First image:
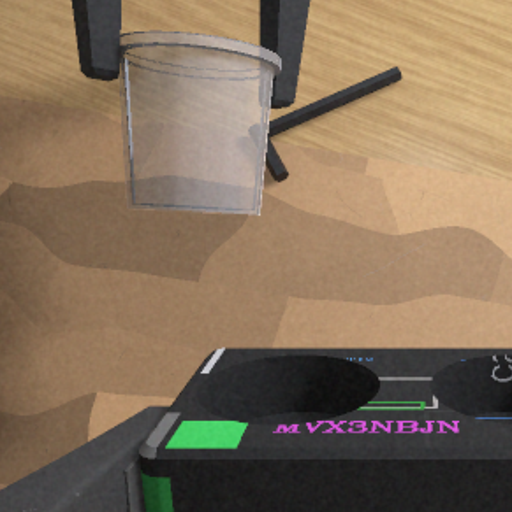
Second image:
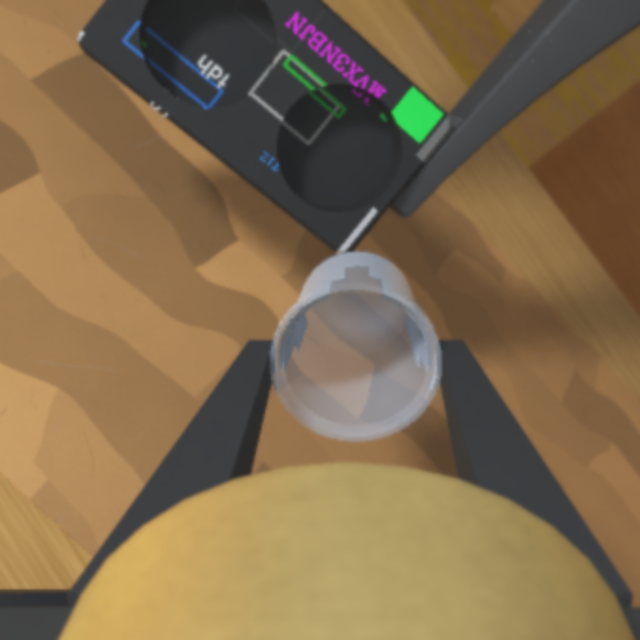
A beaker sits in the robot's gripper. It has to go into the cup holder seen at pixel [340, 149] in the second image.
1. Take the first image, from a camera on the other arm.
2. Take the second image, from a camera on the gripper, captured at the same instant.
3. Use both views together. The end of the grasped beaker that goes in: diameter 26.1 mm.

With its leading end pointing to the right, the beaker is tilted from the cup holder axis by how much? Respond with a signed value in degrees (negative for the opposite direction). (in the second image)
10

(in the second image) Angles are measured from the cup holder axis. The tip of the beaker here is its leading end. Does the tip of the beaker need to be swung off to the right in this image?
No.

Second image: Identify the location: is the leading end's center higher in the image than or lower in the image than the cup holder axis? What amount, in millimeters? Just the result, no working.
Lower, 34.7 mm

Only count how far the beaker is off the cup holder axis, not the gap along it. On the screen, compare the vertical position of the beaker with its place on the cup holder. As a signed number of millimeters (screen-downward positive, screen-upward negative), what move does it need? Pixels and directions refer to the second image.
-34.7 mm

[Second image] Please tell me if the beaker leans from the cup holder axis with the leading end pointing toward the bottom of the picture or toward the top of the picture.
Up

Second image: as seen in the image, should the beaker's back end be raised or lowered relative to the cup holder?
it should be raised.
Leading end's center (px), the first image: (195, 212)
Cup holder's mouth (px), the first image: (290, 386)
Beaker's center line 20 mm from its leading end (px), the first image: (196, 112)
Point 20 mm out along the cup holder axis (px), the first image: (284, 280)
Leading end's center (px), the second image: (357, 305)
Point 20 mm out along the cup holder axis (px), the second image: (352, 152)
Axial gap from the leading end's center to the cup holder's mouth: 27.4 mm
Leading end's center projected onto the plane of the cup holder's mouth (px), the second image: (340, 280)
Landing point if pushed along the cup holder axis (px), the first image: (206, 338)

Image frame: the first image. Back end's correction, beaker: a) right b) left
b

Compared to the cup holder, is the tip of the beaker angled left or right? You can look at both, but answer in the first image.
Left.

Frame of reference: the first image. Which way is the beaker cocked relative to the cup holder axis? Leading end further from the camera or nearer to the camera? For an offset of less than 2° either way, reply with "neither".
Nearer

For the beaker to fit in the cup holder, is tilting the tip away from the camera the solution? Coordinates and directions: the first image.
Yes
